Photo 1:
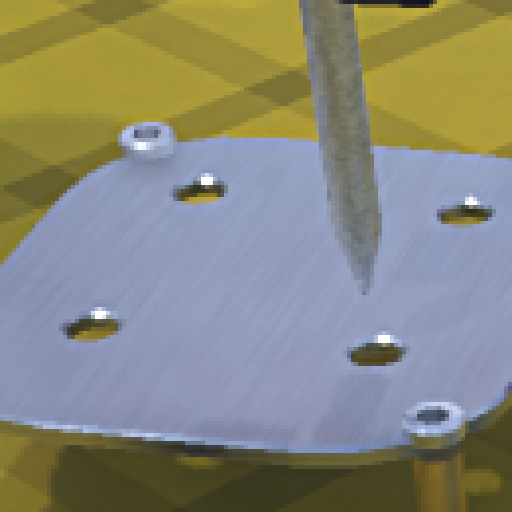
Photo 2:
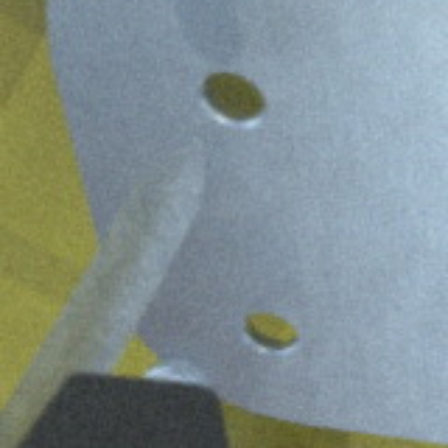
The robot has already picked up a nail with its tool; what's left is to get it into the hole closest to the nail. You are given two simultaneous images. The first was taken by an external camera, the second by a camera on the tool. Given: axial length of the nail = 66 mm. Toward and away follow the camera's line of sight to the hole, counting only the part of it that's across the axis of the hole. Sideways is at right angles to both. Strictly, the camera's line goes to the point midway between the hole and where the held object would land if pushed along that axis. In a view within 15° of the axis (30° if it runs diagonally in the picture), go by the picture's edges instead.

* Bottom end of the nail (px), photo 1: (366, 293)
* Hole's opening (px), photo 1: (376, 351)
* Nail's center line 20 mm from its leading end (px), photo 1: (342, 119)
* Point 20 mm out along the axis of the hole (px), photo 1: (359, 180)
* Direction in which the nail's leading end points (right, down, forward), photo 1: [0.02, 0.85, 0.52]
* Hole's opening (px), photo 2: (231, 99)
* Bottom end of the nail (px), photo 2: (201, 138)
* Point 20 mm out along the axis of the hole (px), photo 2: (150, 237)
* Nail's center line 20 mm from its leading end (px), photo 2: (118, 286)
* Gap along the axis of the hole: 7.6 mm
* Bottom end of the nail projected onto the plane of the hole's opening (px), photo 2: (230, 90)
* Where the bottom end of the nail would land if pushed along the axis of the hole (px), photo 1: (372, 356)
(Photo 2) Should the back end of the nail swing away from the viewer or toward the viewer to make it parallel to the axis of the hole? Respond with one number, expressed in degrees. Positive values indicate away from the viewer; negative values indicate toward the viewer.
1
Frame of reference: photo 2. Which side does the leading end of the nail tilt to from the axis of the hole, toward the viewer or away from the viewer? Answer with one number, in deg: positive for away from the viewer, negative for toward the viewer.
1
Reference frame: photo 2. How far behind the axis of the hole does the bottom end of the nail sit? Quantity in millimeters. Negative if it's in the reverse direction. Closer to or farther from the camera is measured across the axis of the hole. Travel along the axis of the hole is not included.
-1.0
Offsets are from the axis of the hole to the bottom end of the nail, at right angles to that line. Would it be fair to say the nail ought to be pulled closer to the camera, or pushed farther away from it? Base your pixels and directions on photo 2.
pushed
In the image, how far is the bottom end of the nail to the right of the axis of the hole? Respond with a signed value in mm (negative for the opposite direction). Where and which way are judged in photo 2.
-0.5
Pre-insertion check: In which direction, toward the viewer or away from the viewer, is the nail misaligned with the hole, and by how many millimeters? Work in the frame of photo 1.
Toward the viewer, 1.0 mm
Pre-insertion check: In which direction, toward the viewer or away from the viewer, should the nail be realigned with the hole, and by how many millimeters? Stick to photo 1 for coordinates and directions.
Away from the viewer, 1.0 mm
